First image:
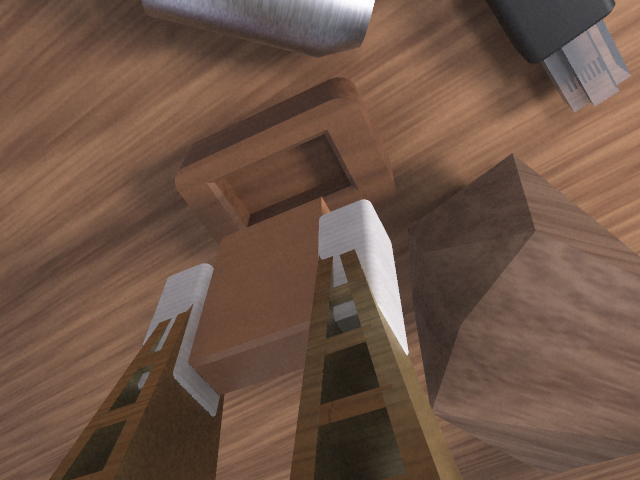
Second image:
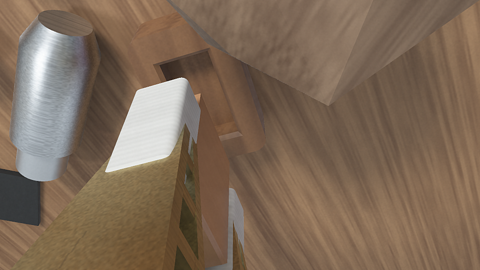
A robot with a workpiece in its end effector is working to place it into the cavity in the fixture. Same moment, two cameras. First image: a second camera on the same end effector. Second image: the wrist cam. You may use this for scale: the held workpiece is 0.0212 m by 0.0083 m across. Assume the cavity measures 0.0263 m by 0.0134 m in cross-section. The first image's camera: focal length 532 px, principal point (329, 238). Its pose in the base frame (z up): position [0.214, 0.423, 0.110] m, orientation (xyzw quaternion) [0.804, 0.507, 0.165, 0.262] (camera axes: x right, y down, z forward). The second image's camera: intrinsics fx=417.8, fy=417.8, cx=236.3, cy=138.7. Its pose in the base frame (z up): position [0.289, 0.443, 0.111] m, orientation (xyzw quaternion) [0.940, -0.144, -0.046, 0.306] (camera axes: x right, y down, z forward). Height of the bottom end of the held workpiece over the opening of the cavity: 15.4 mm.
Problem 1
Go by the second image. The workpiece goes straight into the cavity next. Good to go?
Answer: Yes. It's lined up and straight, so guide it straight in.

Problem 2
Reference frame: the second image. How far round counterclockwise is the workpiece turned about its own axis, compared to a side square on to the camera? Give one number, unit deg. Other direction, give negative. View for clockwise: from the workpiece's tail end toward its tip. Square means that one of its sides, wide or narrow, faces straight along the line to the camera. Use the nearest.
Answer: 26.1
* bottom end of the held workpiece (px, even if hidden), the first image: (281, 231)
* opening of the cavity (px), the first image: (283, 186)
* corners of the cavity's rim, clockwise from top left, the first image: (213, 185), (324, 136), (351, 188), (246, 231)
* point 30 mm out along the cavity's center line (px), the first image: (270, 277)
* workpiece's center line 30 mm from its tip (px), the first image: (266, 350)
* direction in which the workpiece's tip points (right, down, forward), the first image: [0.00, -0.59, 0.81]
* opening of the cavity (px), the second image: (200, 102)
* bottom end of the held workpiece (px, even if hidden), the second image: (200, 132)
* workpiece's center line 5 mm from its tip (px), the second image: (198, 144)
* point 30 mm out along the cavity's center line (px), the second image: (190, 173)
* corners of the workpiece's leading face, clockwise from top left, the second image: (171, 102), (199, 95), (225, 159), (200, 165)
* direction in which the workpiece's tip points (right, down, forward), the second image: [0.00, -0.59, 0.81]
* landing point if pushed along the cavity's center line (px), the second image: (203, 100)
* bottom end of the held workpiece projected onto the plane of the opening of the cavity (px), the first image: (286, 190)

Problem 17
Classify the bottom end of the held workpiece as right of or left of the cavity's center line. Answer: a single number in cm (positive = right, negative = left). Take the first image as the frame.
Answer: 0.09

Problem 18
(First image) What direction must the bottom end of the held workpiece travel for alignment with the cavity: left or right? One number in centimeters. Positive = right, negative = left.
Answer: -0.09
